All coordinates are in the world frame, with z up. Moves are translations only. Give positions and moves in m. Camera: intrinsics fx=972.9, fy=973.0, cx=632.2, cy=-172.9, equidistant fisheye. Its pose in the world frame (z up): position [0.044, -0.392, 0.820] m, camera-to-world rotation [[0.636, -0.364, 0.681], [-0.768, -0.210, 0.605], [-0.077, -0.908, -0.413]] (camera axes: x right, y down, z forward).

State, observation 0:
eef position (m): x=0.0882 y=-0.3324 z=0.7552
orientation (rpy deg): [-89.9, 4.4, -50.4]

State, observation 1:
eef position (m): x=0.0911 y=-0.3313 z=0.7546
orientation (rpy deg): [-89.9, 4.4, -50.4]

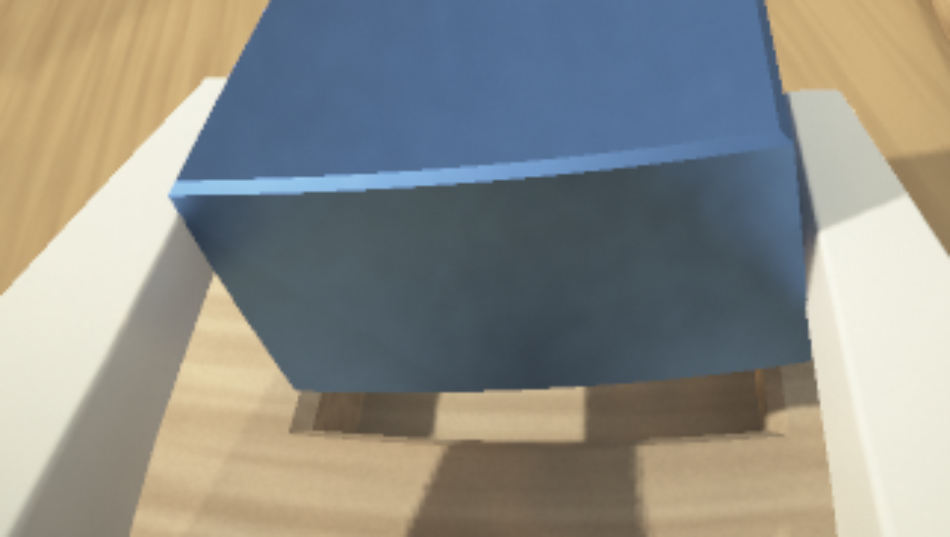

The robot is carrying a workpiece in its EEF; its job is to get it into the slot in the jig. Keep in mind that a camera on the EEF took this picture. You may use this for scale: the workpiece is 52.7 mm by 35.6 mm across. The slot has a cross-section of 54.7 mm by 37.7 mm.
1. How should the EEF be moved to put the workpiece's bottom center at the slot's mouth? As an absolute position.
x=0.0935 y=-0.3237 z=0.7368

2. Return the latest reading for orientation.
[-89.9, 4.4, -50.4]

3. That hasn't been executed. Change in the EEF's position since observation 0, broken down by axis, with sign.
x=0.0029 y=0.0011 z=-0.0006
